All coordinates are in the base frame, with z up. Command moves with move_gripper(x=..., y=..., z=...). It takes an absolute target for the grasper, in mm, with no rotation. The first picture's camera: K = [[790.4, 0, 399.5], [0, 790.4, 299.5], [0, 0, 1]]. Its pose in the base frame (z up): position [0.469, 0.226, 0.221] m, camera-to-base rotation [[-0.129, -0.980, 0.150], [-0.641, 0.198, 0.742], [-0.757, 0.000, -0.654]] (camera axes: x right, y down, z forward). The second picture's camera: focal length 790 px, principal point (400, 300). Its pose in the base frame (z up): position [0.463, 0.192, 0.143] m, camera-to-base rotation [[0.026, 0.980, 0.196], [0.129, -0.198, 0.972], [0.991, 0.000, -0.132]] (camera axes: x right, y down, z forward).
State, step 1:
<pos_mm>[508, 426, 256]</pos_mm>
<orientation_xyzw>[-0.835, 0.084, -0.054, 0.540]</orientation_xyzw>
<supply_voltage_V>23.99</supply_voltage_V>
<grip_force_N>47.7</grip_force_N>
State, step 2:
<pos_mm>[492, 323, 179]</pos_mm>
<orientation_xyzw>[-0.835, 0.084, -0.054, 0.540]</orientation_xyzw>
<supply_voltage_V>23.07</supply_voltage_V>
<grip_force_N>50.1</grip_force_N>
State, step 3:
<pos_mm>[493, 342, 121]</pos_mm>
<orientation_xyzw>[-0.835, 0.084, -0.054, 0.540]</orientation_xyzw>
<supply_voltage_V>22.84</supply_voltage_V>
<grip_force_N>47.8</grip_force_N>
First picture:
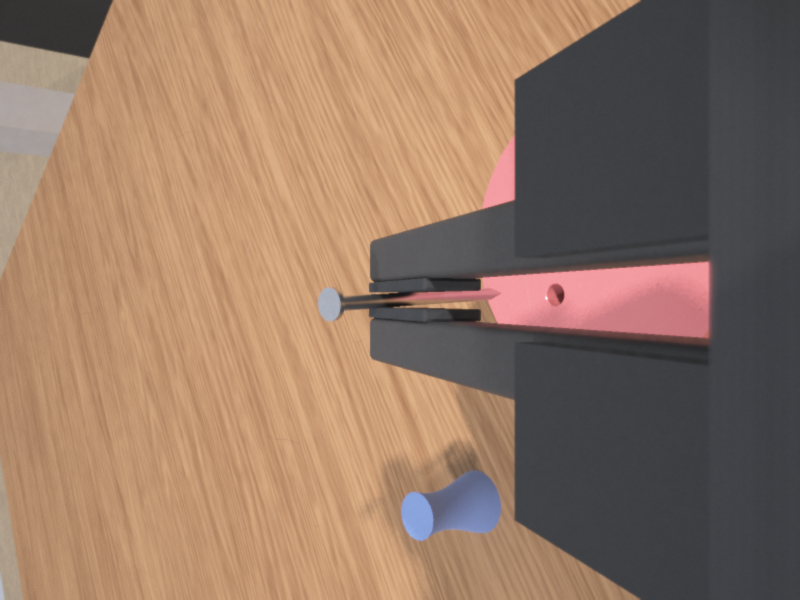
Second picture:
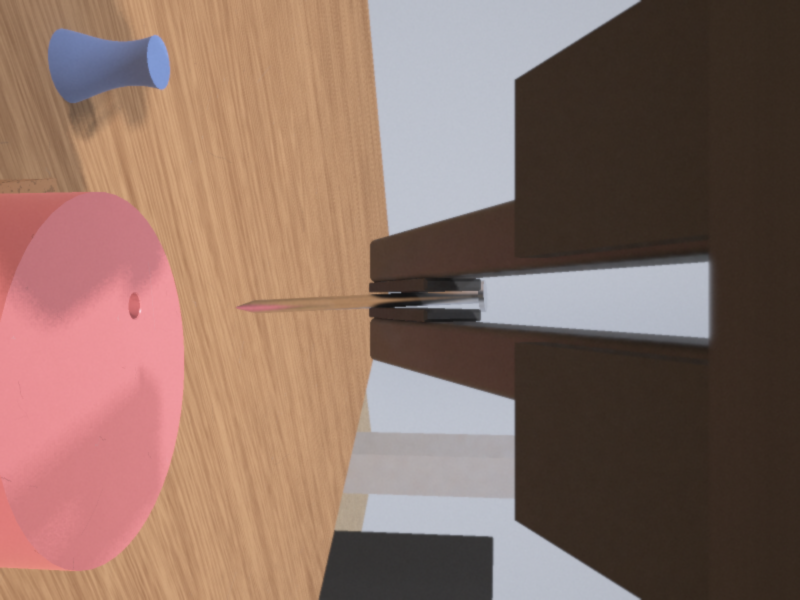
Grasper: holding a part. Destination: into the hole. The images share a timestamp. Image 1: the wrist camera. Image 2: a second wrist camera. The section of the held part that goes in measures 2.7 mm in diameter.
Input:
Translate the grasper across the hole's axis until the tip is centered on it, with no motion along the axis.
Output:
move_gripper(x=493, y=345, z=121)
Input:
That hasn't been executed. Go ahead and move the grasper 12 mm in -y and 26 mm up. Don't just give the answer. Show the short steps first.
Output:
Now at [493, 342, 121]
Move by [0, -12, 26]
x: 493 + 0 = 493
y: 342 - 12 = 330
z: 121 + 26 = 147
Answer: move_gripper(x=493, y=330, z=147)
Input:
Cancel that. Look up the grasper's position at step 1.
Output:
[508, 426, 256]
